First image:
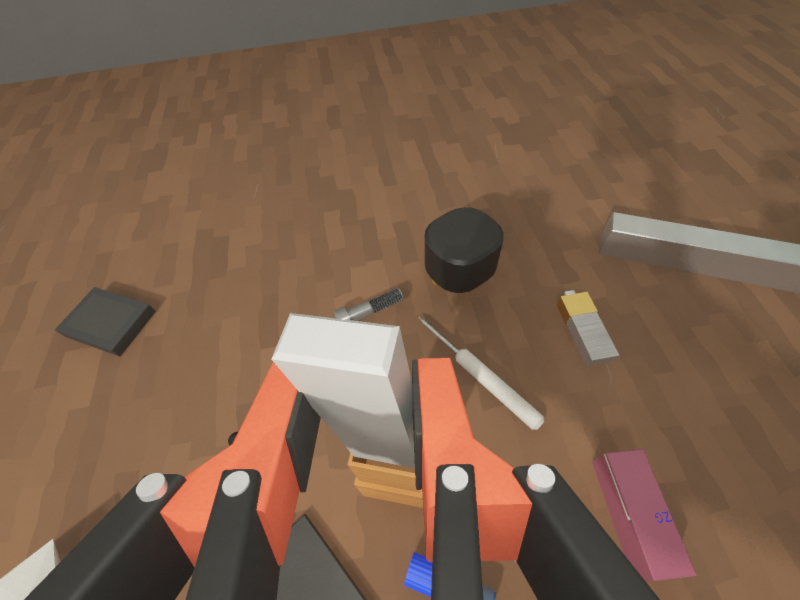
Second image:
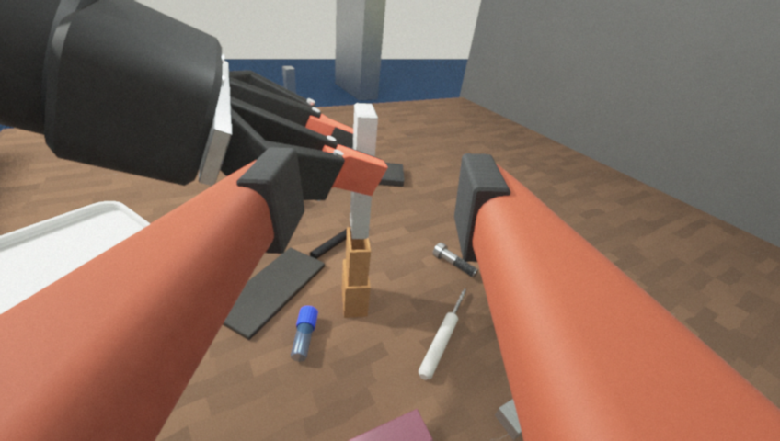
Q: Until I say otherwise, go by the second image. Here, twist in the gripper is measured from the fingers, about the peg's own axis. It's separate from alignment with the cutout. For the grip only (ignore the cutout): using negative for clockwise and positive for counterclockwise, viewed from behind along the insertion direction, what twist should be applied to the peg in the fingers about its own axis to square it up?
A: 13°

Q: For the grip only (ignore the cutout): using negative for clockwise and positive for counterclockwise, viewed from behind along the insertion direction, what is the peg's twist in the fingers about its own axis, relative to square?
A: -13°

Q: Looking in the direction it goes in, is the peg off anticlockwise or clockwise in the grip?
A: clockwise

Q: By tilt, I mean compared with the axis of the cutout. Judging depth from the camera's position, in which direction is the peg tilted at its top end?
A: Away from the camera's position

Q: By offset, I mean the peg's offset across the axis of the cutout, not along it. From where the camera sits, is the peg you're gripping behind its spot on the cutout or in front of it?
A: In front

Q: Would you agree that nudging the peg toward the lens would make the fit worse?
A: Yes
